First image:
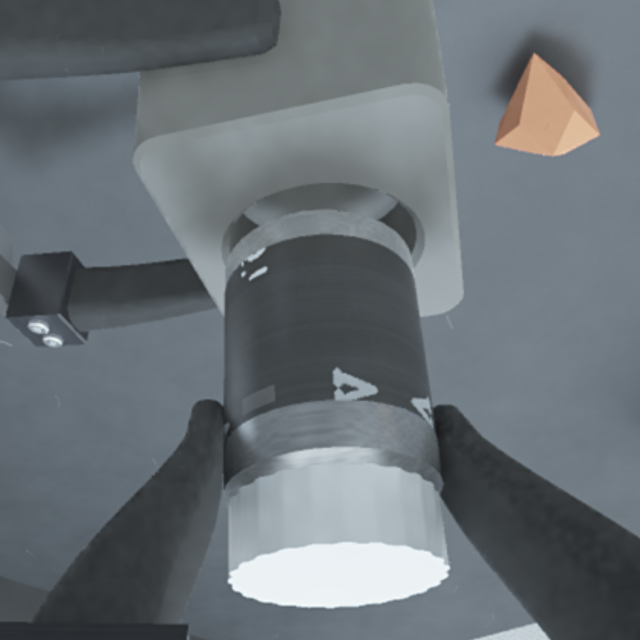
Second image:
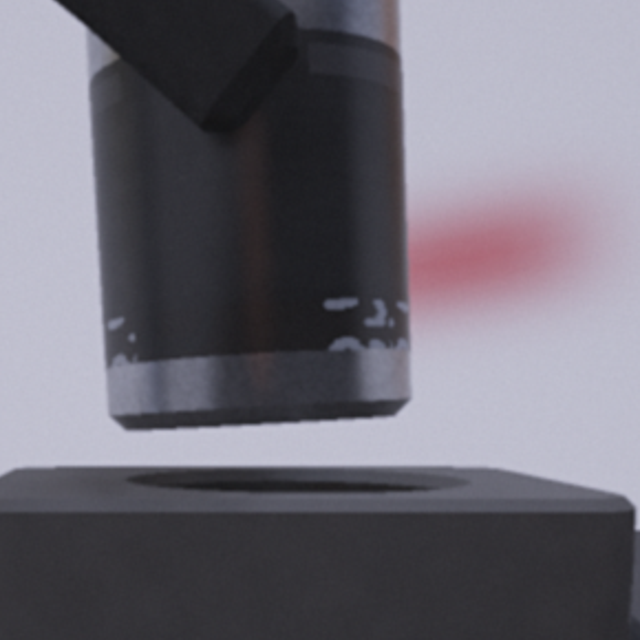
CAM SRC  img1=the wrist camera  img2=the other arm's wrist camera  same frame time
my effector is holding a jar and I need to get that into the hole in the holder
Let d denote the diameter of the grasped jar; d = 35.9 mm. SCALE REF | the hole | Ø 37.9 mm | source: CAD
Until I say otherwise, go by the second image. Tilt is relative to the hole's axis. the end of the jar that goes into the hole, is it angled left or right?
right

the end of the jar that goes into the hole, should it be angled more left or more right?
left

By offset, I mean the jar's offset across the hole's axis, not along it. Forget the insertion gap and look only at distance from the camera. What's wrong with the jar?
Too close to the camera.

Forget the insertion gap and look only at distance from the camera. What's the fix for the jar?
Move it away from the camera.
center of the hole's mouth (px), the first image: (322, 251)
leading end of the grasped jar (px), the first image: (317, 266)
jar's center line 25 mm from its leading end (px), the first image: (324, 378)
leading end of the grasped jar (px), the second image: (258, 424)
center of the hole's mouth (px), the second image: (295, 479)
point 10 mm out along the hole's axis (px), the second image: (296, 395)
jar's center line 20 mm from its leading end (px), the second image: (251, 252)
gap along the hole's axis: 6.6 mm
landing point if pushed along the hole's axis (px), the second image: (258, 479)
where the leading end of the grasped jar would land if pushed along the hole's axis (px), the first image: (316, 238)
